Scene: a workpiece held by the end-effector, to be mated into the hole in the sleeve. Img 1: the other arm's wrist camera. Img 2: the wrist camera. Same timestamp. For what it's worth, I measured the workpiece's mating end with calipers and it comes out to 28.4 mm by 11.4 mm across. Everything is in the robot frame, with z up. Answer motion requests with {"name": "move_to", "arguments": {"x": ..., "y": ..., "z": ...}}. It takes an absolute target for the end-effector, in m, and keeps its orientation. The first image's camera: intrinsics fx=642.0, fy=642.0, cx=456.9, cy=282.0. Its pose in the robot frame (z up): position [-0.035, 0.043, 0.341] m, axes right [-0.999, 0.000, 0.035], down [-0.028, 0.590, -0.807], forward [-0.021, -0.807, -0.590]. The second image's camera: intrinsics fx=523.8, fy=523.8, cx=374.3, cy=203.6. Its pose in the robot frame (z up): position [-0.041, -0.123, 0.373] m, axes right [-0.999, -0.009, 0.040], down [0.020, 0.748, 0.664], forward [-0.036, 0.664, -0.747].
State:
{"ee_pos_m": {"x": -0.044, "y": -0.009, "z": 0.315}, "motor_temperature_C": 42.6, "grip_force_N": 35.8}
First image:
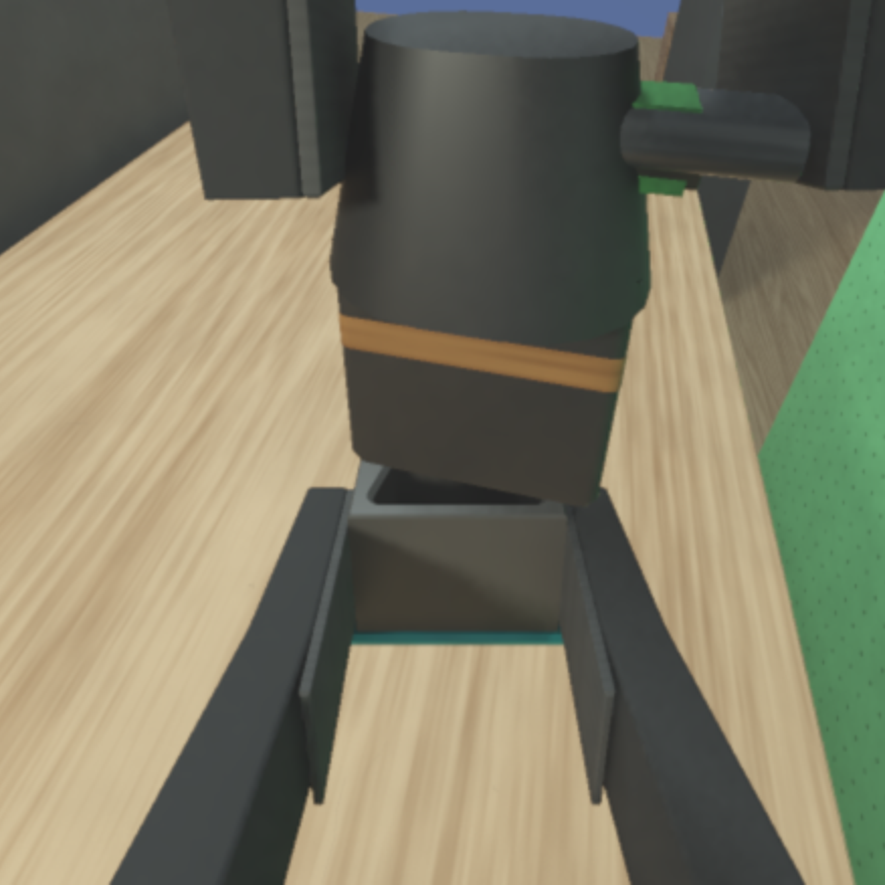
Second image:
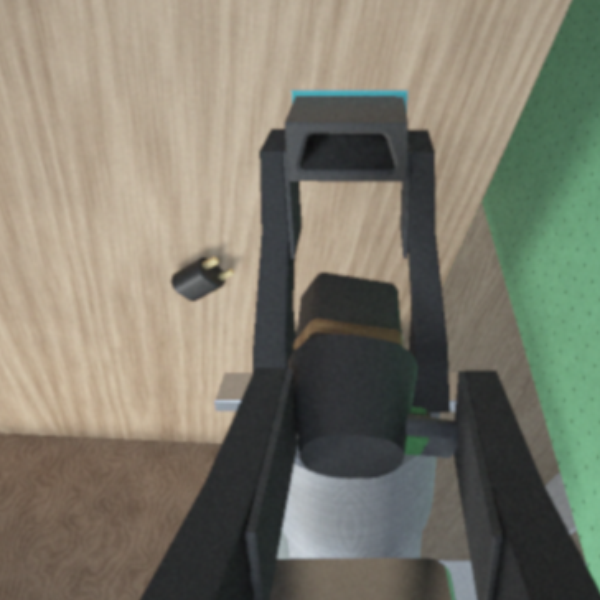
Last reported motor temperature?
42.6 C

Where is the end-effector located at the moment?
{"x": -0.044, "y": -0.009, "z": 0.315}

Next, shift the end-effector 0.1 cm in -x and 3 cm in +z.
{"name": "move_to", "arguments": {"x": -0.045, "y": -0.009, "z": 0.345}}

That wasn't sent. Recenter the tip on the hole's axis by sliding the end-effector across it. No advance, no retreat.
{"name": "move_to", "arguments": {"x": -0.042, "y": -0.037, "z": 0.308}}
